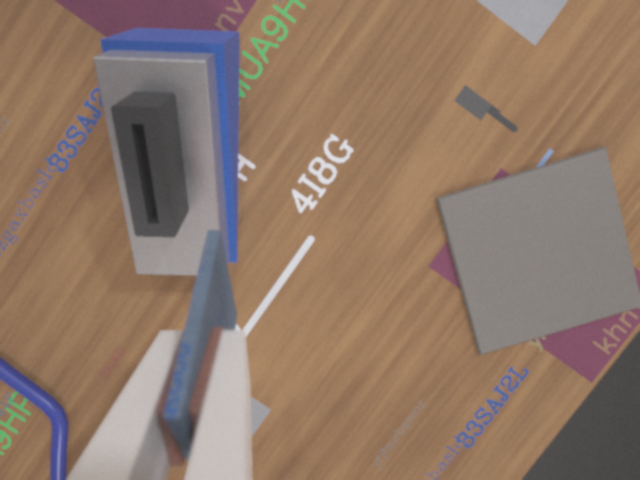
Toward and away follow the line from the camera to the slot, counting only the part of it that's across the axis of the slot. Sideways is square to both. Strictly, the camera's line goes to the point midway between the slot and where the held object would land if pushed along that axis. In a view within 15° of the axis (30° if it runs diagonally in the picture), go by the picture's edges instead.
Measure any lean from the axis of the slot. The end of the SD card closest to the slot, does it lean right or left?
It leans left.

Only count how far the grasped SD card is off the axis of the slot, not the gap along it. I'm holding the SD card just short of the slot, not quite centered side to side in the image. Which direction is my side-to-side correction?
Leftward.

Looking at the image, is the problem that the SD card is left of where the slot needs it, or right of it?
It's right of it.

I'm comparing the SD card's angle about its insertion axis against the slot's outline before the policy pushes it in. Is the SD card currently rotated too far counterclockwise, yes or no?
Yes.

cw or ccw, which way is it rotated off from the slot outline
ccw

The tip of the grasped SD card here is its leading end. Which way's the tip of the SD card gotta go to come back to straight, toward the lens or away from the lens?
Away

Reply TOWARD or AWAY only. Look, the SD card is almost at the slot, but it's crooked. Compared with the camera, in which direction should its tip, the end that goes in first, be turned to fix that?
AWAY
